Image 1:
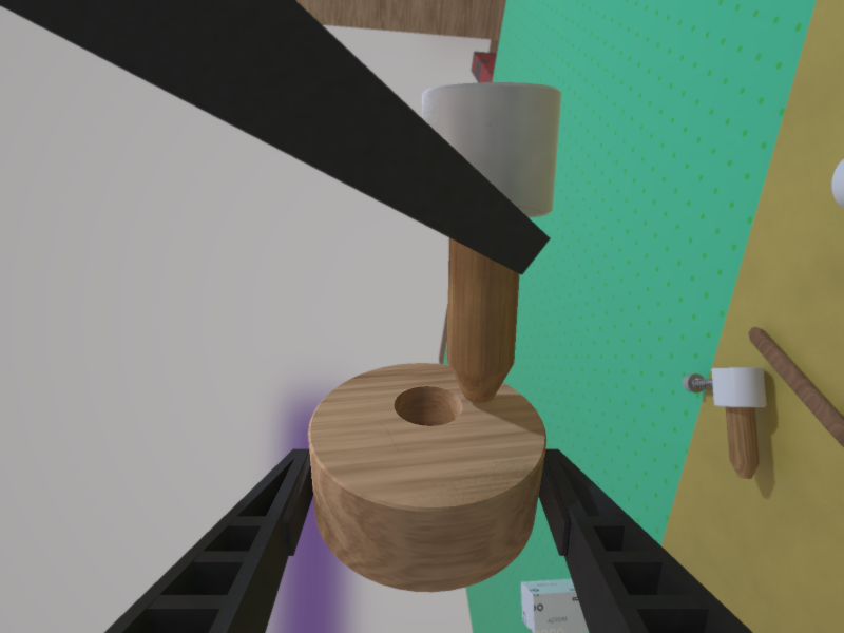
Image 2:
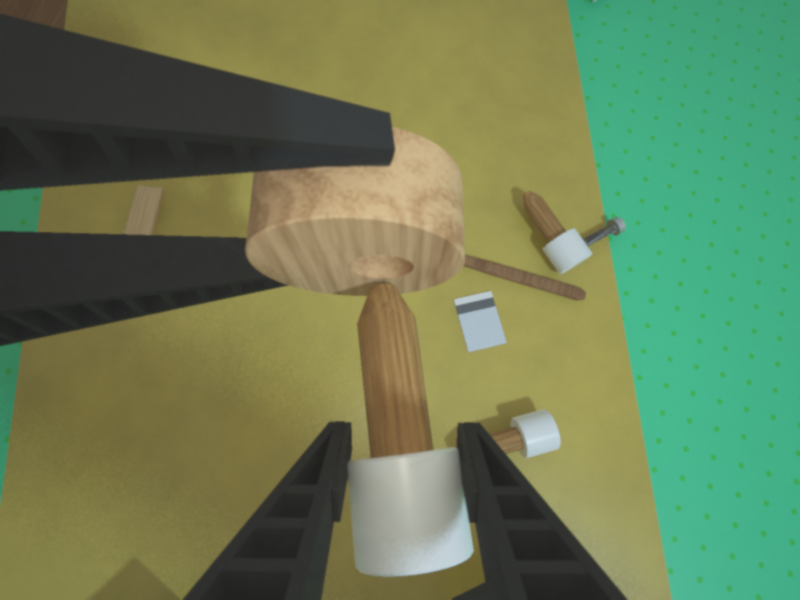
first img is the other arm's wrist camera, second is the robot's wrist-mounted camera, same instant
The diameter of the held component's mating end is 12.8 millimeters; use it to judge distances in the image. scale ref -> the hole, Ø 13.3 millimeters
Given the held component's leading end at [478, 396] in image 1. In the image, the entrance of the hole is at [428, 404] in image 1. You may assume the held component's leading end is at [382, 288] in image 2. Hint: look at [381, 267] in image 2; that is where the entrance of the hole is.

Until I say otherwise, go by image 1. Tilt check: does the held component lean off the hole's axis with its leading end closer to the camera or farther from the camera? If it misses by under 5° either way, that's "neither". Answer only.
closer

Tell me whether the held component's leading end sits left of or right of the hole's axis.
right

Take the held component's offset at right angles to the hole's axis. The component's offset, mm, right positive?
9.7 mm

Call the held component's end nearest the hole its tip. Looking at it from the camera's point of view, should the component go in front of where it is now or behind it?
front

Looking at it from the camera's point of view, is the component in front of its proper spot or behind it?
behind
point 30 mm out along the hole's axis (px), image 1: [433, 256]
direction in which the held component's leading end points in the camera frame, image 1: [0.00, 0.95, 0.30]
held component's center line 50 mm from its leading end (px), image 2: [411, 532]
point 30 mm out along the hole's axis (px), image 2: [378, 419]
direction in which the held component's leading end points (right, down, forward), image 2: [-0.12, -0.95, 0.28]
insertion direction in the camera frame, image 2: [0.01, -0.96, 0.29]
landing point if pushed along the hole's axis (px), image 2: [382, 283]
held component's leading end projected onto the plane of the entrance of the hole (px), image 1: [478, 400]
